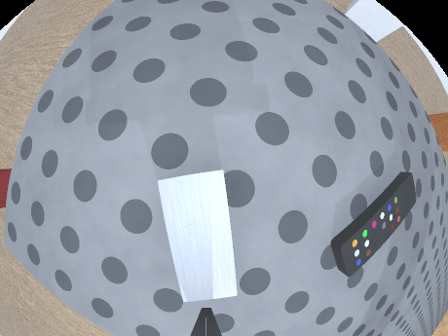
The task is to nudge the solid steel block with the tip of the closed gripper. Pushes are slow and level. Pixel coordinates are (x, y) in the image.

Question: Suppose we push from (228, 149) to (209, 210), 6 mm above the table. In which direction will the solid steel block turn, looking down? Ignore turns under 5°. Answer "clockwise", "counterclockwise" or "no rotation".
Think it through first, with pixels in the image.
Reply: In the image, it goes mostly down.
The center of mass is at (201, 239).
The push's line passes through the center of mass.
Pushing down, through the center of mass, slides it with almost no turn.
Answer: no rotation
